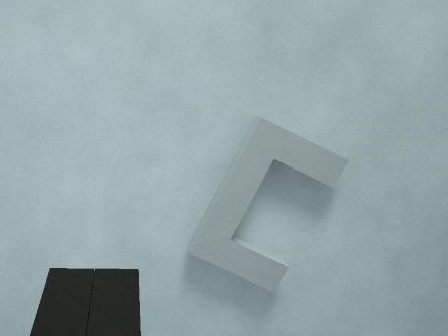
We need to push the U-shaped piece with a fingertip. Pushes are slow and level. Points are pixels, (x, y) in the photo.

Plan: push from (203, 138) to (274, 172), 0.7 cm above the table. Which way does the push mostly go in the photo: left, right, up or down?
right

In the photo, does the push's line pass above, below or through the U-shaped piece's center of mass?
Above it

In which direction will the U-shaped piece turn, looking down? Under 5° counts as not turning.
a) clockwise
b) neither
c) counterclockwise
a
